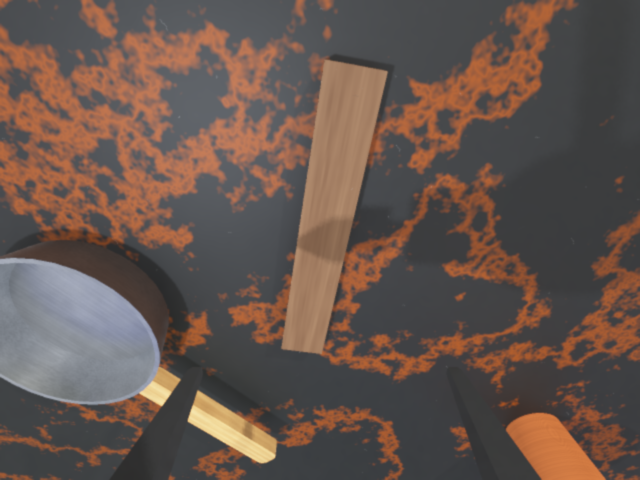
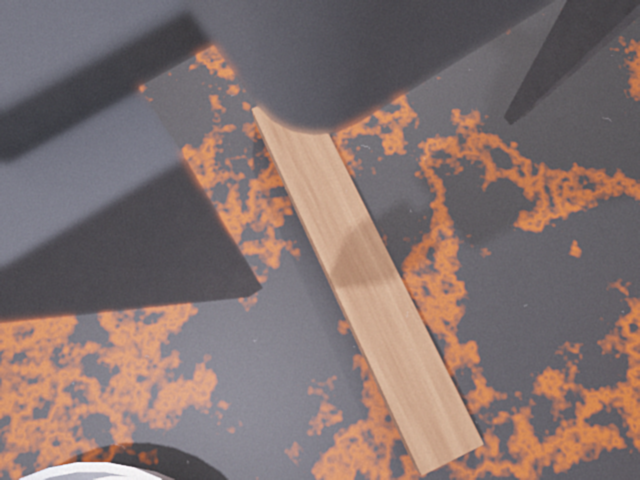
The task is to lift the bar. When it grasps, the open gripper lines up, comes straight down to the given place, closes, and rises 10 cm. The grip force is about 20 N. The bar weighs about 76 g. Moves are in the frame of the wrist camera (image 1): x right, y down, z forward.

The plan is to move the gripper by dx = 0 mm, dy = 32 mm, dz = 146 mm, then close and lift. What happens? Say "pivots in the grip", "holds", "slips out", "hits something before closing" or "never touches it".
holds

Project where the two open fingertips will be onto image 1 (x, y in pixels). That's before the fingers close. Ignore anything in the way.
(262, 341) and (382, 340)

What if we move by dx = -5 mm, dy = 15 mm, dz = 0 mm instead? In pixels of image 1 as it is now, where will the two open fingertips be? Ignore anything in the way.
(190, 404) and (434, 405)

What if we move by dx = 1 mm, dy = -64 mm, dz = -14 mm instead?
(191, 215) and (463, 214)
